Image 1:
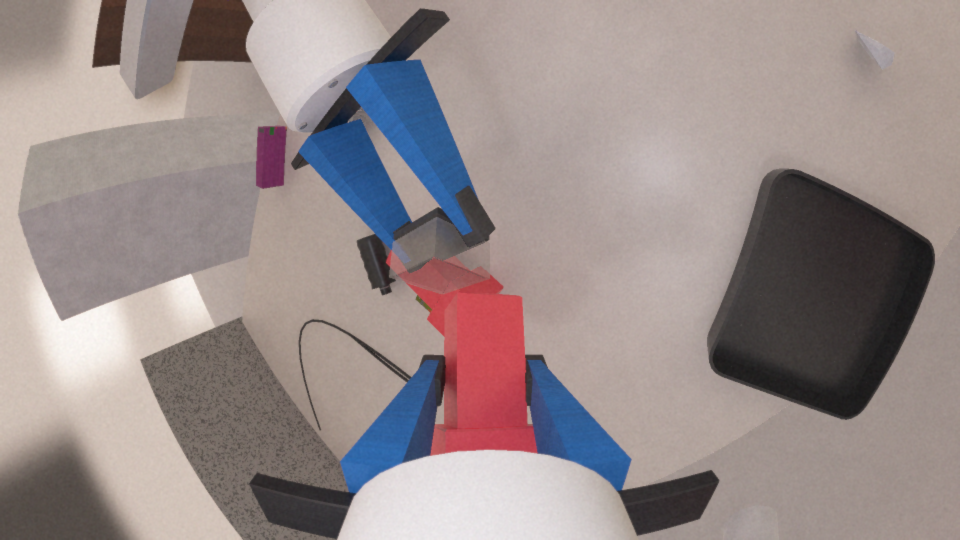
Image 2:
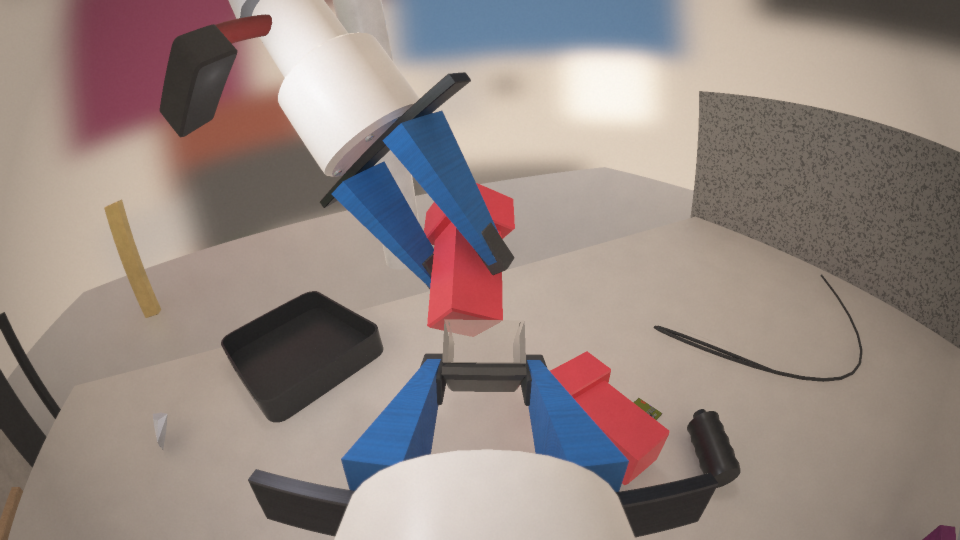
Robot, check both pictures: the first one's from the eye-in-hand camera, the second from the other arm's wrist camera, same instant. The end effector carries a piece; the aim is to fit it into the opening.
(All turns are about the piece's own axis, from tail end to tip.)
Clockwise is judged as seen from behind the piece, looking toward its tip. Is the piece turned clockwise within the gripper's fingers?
yes
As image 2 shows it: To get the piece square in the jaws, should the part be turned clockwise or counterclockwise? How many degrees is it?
16 degrees clockwise
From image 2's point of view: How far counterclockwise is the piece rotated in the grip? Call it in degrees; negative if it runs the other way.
16
